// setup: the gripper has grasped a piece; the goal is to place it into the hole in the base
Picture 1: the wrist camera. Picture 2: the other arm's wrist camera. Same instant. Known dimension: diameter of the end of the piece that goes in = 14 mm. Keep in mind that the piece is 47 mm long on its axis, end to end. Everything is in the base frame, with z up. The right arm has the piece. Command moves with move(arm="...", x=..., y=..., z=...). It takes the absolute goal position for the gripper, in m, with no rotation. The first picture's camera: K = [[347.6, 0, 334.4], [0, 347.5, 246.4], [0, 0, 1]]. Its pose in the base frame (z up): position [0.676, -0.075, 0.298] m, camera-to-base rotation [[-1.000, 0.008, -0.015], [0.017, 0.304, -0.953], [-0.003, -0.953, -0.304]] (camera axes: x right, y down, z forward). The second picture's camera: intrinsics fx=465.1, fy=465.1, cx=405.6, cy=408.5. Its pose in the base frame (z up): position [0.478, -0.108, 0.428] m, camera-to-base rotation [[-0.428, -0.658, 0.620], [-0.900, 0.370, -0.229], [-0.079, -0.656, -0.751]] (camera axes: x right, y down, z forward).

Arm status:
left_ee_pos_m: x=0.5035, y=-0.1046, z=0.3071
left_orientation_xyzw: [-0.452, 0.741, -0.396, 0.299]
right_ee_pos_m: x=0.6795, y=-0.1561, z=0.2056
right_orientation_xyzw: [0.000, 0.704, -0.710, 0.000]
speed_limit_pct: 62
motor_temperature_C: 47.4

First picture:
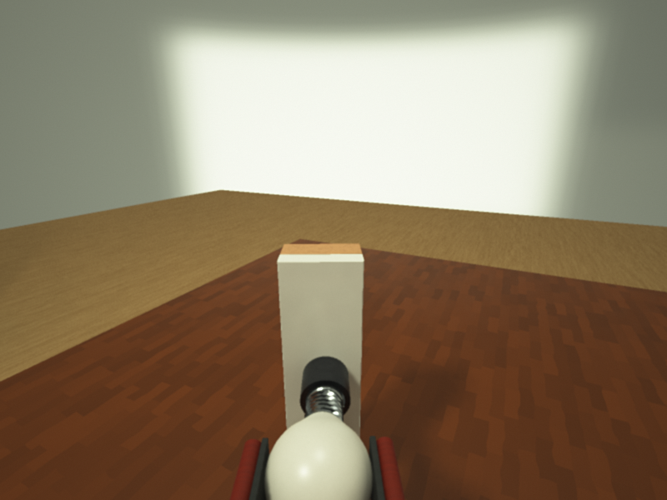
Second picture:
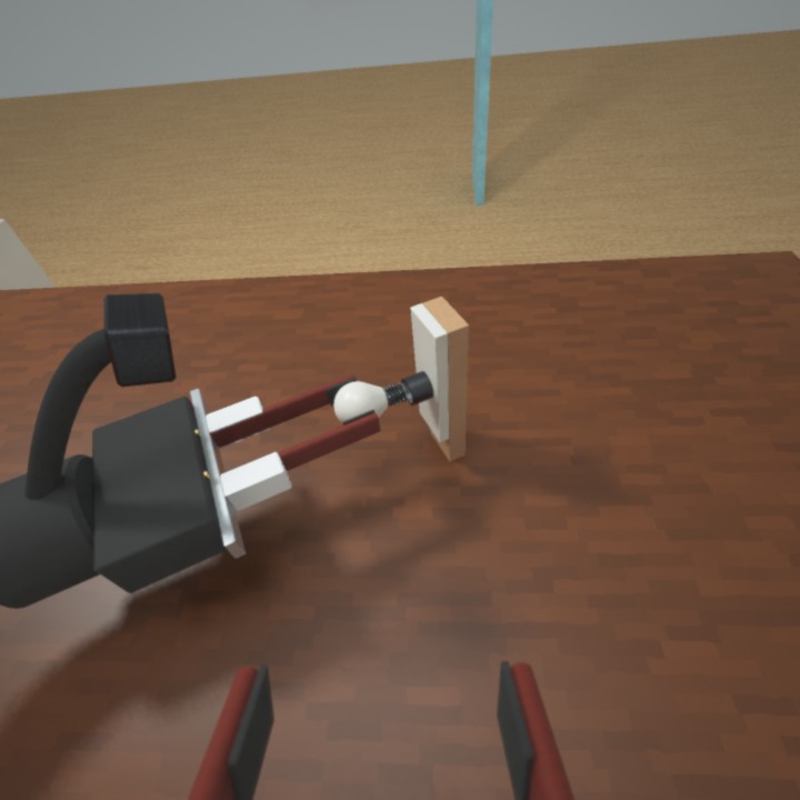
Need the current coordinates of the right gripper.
x=0.6795, y=-0.1561, z=0.2056
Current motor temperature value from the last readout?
47.4 C
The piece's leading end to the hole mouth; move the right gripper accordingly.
move(arm="right", x=0.6796, y=-0.1589, z=0.2034)
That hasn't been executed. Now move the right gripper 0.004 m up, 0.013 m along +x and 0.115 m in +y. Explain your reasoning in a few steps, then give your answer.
Now at x=0.6795, y=-0.1561, z=0.2056
Move by x=0.0130, y=0.1150, z=0.0040
x: 0.6795 + 0.0130 = 0.6925
y: -0.1561 + 0.1150 = -0.0411
z: 0.2056 + 0.0040 = 0.2096
So: move(arm="right", x=0.6925, y=-0.0411, z=0.2096)
